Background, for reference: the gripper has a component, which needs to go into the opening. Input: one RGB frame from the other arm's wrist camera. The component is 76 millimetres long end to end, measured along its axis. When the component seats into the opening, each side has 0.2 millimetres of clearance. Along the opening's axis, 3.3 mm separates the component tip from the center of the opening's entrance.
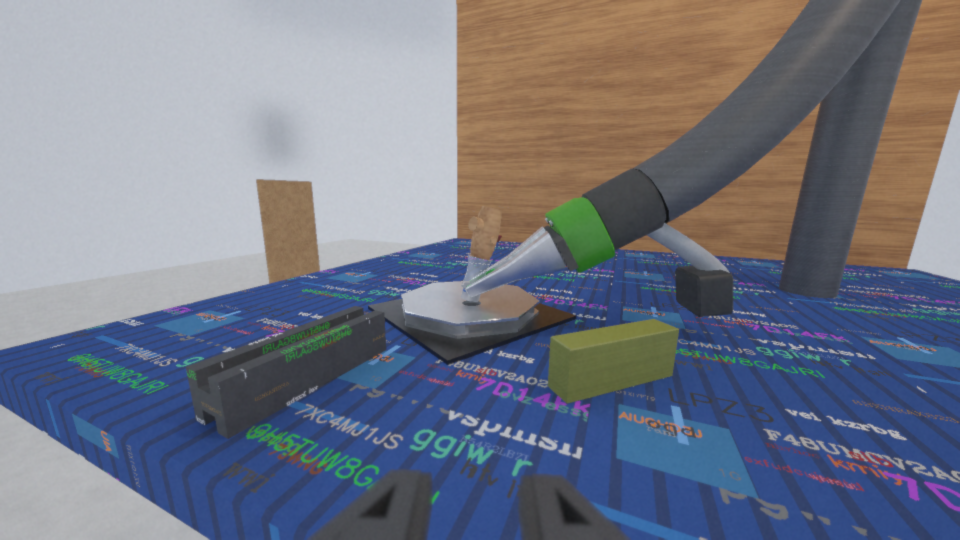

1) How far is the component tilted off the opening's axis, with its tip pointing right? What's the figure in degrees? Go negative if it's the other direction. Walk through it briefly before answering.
Tip at [469, 299]
50 mm back along its center line: [484, 240]
If it were straight, that would be at [470, 238]
The difference has a component of 14.2 px right
At about 1.25 px/mm, that's 14.2 / 1.25 = 11.4 mm
Its rear end leans asin(11.4 / 50) = 13° that way, so its tip points left
Answer: -13
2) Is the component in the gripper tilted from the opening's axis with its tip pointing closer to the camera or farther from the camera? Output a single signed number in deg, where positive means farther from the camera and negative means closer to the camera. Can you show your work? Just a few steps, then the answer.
If it were straight, the component would be seen about 72° from end-on
It's seen about 78° from end-on
Its rear end leans 78 - 72 = 6° farther from the camera, so its tip points closer to the camera
Answer: -6
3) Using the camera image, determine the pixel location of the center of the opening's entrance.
[471, 303]
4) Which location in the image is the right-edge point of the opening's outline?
[480, 303]
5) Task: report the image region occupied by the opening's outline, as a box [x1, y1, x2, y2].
[462, 300, 480, 306]
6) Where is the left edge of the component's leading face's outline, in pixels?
[461, 297]
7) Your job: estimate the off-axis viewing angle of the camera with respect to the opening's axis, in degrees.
72°
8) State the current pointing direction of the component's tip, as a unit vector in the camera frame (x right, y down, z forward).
[-0.24, 0.97, 0.11]
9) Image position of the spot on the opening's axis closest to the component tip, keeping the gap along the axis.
[471, 299]
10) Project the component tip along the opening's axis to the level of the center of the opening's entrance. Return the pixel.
[469, 303]
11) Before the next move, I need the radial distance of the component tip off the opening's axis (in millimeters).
1.6 mm
